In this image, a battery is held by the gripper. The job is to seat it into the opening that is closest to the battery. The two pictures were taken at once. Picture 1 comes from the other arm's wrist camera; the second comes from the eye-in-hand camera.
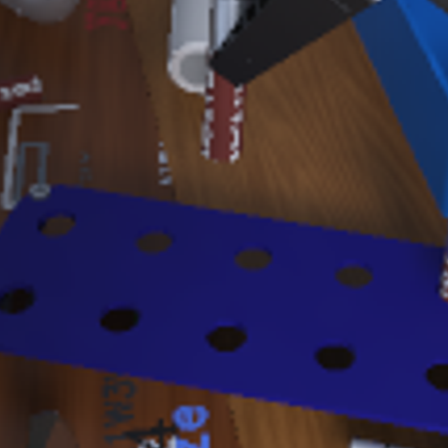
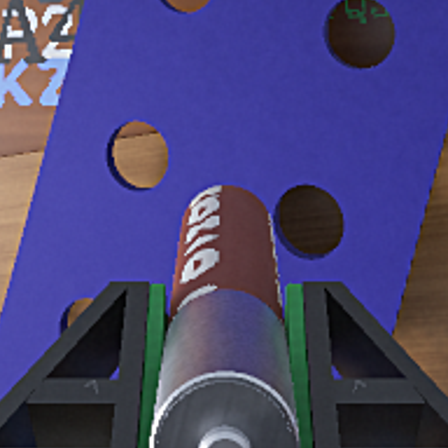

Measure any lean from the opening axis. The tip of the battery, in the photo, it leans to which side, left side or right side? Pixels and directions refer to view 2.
left
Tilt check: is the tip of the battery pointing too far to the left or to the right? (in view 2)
left
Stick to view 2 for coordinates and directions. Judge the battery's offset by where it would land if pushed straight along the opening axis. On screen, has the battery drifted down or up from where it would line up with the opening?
Up
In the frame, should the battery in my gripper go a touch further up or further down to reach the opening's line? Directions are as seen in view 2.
down
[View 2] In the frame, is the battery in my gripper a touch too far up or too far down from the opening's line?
up
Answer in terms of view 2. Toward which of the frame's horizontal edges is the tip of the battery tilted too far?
Toward the top edge
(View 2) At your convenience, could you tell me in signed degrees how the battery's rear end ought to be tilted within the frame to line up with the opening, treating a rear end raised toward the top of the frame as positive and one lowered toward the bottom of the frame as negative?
+5°
